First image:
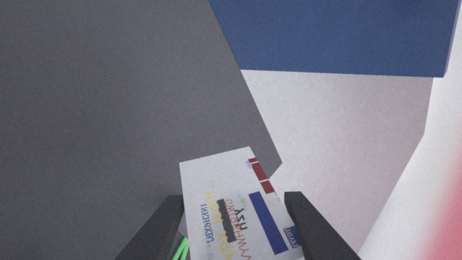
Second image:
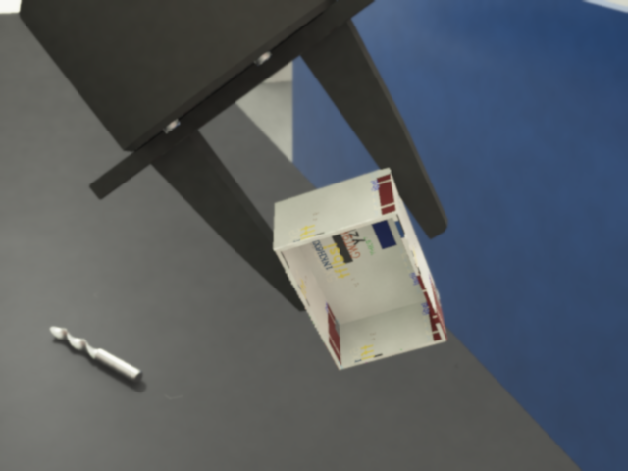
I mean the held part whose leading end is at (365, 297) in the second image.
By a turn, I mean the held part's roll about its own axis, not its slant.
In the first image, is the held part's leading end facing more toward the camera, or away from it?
Away
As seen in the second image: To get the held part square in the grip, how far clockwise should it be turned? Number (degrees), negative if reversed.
-17
